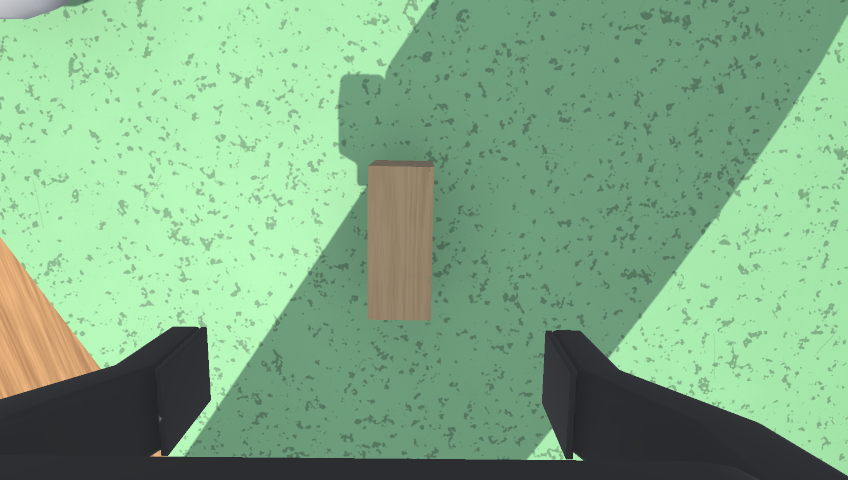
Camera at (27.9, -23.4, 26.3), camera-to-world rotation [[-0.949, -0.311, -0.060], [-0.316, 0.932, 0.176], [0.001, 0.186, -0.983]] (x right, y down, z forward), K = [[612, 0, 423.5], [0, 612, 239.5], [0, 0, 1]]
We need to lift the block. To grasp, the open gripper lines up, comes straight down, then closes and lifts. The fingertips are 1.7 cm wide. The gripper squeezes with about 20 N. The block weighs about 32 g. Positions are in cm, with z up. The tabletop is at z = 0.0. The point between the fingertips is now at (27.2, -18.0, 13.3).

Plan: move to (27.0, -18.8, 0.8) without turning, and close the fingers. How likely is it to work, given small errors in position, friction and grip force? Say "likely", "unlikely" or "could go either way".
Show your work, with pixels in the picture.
Open fingertips: (318, 233) and (496, 235)
Their height above the table: 0.8 cm
Way in: clear.
The fingers overlap it by 2.9 cm from their tips.
Width at the pads: 2.3 cm
Once gripped, the pads press on it head-on.
Weight: about 32 g
Center of mass: (401, 236), 0.1 cm horizontally from the middle of where it's gripped
The pads can hold that.
Answer: likely

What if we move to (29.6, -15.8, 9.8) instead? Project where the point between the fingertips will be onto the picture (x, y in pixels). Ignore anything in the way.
(280, 361)

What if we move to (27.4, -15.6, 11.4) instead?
(345, 415)
